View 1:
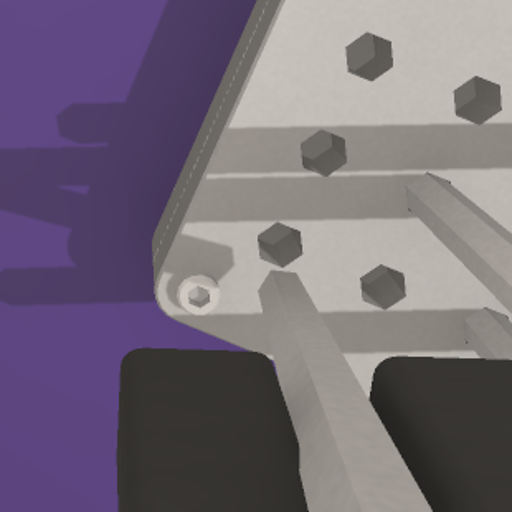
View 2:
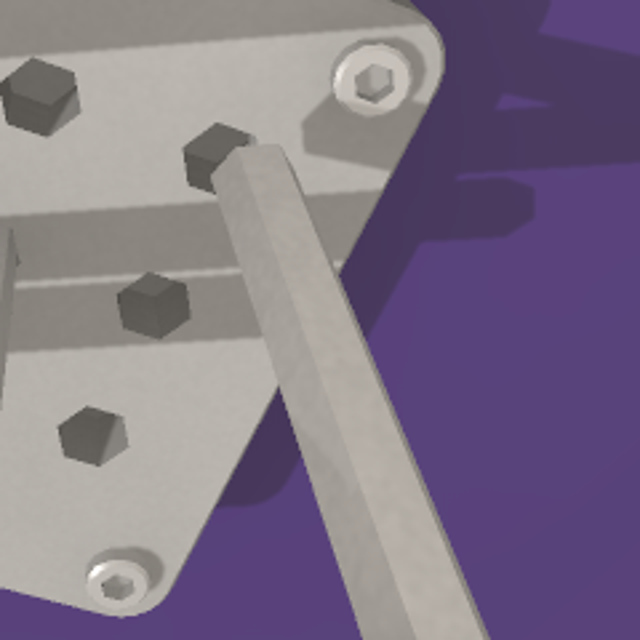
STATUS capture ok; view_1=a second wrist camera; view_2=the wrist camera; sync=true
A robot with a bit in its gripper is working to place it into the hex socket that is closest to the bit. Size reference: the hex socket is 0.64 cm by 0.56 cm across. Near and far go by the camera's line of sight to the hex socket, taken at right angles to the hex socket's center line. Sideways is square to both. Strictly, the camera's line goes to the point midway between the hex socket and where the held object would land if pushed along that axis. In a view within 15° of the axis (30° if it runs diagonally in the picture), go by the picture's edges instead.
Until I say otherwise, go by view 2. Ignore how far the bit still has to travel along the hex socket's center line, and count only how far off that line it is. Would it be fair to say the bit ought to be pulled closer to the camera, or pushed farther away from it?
pushed
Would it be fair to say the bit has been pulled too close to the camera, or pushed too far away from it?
pulled
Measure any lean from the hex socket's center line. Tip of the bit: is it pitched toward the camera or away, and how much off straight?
Toward, 20°
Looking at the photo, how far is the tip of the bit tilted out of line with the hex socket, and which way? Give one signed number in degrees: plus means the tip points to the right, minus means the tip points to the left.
-2°
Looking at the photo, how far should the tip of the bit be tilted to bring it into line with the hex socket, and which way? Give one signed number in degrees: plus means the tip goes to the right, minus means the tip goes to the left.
2°
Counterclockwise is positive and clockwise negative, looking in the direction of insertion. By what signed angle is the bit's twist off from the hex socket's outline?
+20°
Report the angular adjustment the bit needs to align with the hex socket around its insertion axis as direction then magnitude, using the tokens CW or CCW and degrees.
CW 20
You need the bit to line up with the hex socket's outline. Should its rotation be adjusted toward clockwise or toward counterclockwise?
It should be adjusted toward clockwise.
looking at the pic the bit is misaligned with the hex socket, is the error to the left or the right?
to the right
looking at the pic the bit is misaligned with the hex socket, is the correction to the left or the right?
to the left
